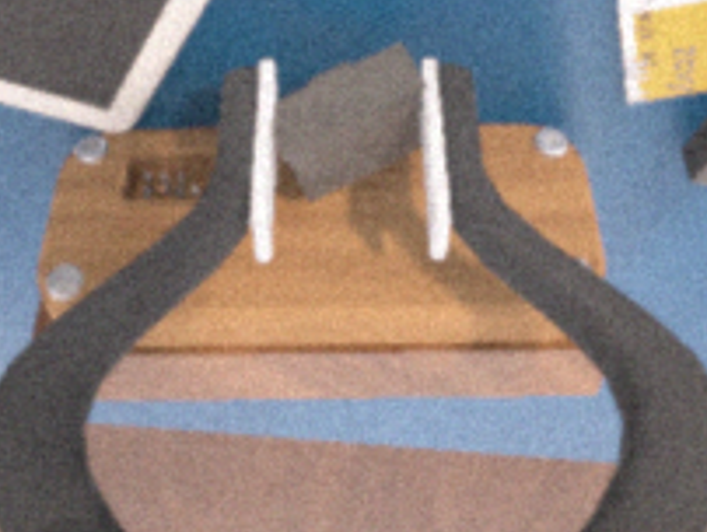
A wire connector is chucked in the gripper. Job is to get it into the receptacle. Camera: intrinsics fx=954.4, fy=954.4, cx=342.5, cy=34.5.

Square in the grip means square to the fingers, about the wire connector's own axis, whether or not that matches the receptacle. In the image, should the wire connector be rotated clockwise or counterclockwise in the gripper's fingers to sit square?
clockwise
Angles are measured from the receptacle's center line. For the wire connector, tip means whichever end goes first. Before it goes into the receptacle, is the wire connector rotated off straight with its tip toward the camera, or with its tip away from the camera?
It's rotated with its tip away from the camera.
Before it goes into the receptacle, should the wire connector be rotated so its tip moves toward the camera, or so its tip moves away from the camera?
It should be rotated so its tip moves toward the camera.
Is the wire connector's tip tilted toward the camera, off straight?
No.
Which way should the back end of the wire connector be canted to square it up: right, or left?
It should be canted right.
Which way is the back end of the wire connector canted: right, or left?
It's canted left.
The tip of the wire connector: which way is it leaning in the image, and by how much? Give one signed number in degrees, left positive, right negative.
-9°
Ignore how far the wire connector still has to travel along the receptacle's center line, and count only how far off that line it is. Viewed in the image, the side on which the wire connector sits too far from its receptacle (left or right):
Right
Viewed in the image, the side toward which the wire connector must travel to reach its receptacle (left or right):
Left
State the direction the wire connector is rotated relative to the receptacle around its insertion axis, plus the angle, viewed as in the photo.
counterclockwise, 24°
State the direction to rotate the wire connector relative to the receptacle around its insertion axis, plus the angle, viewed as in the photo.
clockwise, 24°
